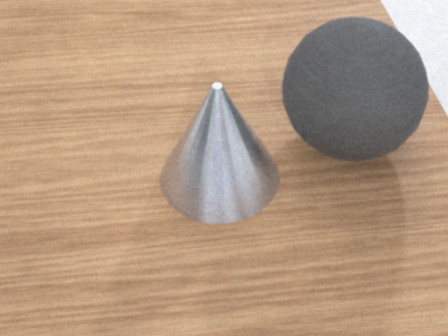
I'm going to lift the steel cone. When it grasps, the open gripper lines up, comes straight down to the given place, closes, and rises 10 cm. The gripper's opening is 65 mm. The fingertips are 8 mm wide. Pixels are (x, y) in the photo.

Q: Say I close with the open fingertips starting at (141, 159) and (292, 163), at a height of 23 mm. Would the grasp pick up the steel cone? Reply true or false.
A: false
